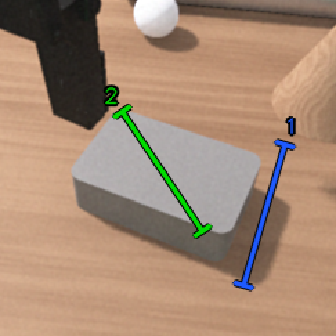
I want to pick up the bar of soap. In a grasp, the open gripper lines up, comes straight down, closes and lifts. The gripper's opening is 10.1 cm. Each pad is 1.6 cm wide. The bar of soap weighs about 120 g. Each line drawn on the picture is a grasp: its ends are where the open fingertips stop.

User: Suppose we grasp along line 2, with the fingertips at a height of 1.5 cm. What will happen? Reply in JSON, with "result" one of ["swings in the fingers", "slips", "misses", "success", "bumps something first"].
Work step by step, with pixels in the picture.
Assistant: Open fingertips: [122, 111] and [202, 231]
Way in: a finger hits the bar of soap at [219, 214].
Answer: {"result": "bumps something first"}
